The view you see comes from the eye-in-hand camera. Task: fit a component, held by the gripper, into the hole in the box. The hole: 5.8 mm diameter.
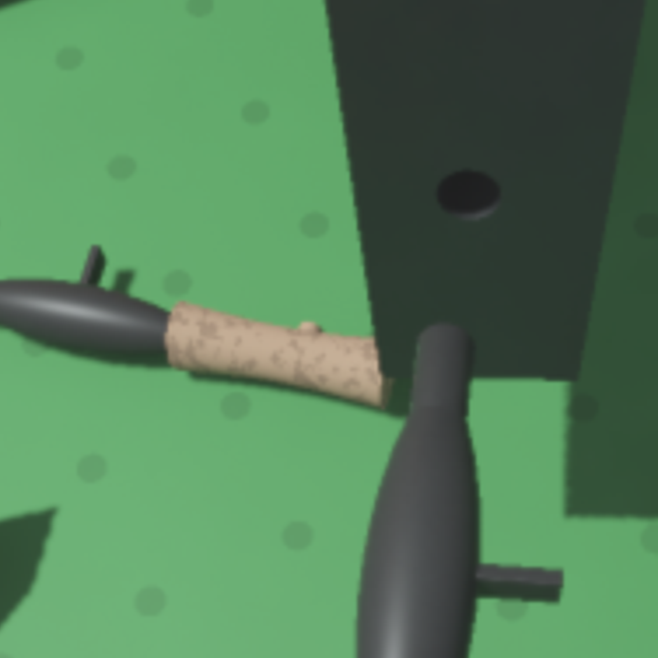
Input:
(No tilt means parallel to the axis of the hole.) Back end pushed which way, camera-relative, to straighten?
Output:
Away from the camera.

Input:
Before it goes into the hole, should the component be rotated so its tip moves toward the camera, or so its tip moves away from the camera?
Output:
It should be rotated so its tip moves toward the camera.

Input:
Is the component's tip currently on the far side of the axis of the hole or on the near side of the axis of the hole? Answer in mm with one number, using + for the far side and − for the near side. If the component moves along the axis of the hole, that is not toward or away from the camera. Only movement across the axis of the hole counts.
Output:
6

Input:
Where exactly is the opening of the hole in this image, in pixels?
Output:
(468, 195)

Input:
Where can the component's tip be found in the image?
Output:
(446, 342)

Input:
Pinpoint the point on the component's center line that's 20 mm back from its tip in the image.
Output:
(424, 537)

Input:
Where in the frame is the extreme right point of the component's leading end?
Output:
(475, 345)

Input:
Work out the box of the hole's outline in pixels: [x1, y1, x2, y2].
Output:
[436, 170, 501, 218]

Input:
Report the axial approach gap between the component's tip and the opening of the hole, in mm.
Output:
11

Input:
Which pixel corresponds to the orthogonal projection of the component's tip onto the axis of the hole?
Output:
(464, 304)

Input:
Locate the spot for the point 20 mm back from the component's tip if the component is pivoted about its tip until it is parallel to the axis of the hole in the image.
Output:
(438, 546)

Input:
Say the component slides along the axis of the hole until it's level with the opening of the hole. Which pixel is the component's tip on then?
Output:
(451, 238)

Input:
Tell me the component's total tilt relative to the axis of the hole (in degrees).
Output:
5
